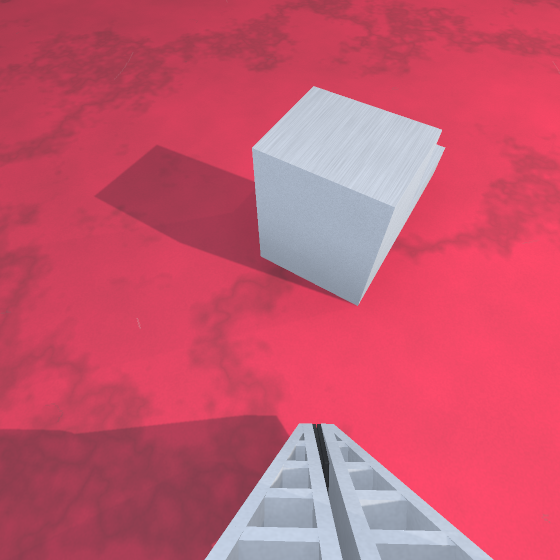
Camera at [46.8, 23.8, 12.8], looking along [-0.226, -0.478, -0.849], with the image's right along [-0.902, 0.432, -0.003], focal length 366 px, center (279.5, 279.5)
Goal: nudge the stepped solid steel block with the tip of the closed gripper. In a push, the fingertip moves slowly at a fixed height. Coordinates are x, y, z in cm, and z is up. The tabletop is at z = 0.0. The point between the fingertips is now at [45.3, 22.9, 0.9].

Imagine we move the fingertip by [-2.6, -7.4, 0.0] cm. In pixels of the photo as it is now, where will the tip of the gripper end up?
[285, 240]

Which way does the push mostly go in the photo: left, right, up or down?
up

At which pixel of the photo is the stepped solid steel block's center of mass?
[349, 194]

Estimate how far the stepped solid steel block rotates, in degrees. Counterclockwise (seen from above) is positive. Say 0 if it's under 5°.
-18

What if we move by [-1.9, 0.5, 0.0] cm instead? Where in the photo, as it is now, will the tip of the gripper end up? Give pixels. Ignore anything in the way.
[377, 435]

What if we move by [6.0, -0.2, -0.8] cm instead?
[121, 547]

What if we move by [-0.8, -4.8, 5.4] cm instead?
[269, 205]

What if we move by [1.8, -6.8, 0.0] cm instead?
[185, 293]

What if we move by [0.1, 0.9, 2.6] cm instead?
[340, 475]
